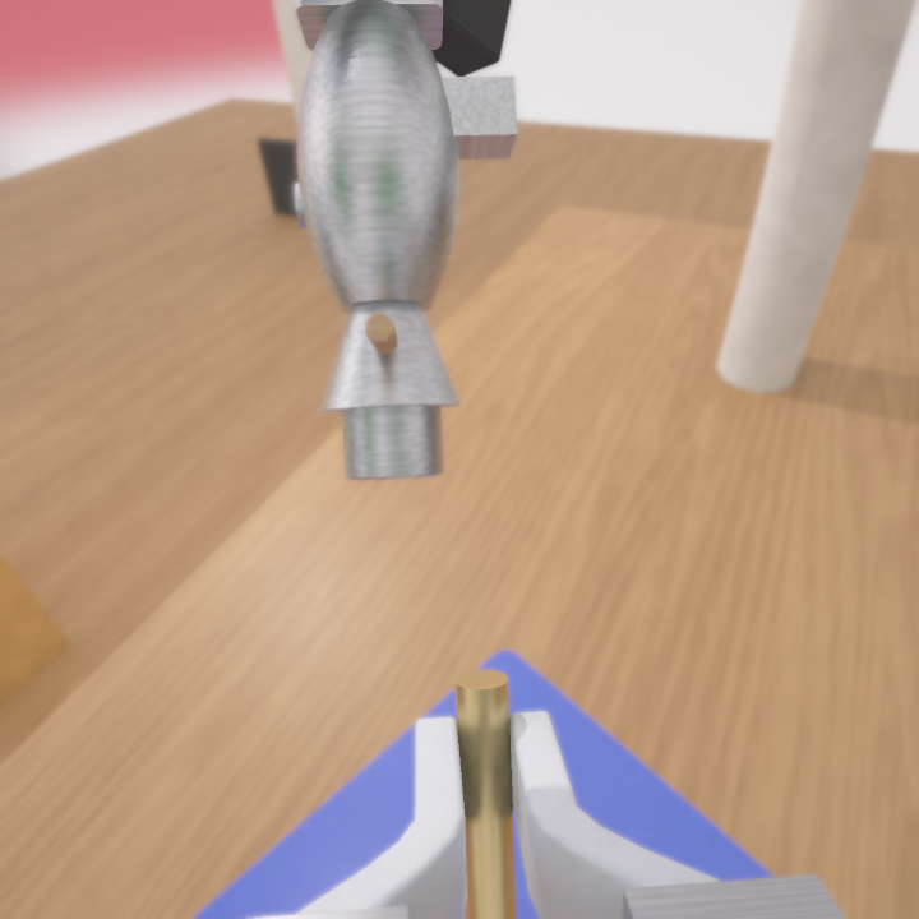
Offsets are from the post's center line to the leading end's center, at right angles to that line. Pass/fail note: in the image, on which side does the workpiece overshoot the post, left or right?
Left
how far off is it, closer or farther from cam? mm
closer, 6.9 mm
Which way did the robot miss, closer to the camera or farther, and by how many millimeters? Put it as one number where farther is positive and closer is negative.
-6.9 mm
